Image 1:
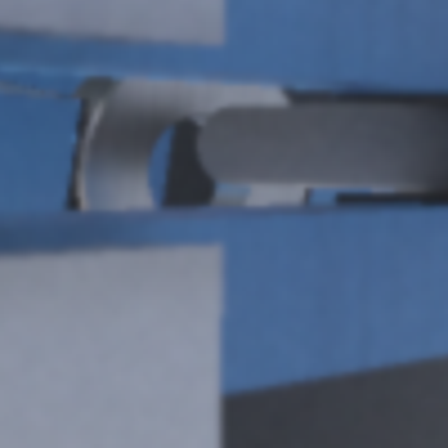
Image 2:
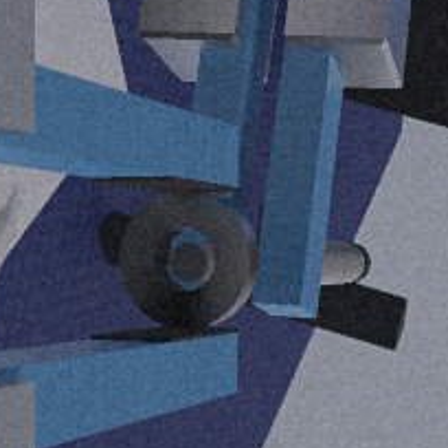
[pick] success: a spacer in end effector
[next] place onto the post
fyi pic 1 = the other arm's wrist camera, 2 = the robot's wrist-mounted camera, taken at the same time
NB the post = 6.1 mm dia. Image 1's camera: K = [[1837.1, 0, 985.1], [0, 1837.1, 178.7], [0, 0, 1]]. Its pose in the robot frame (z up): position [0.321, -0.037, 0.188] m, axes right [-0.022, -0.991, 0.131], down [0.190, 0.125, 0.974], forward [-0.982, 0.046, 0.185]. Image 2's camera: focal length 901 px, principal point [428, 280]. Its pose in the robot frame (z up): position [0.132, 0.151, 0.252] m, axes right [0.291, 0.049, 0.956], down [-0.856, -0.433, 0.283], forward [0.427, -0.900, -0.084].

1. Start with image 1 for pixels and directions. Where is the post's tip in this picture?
[232, 145]
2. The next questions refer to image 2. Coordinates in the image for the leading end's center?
[195, 259]
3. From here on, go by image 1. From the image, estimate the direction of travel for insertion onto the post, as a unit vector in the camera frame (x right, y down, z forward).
[0.86, 0.02, -0.50]
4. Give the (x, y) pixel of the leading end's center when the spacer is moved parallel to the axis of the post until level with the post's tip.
[225, 175]
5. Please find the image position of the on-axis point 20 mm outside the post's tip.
[72, 143]
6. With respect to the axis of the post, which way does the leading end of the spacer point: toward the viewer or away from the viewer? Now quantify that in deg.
0°
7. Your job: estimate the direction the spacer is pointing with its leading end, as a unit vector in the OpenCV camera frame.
[0.86, 0.05, -0.50]
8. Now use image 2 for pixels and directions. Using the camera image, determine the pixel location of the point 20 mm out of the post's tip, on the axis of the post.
[127, 262]
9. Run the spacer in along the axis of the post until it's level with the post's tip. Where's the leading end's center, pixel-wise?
[202, 259]
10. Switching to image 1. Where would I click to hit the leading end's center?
[202, 175]
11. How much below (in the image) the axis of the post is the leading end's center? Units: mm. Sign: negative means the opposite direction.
2.3
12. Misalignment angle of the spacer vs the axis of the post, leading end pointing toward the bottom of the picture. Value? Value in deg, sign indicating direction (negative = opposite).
2
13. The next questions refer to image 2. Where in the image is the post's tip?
[188, 262]
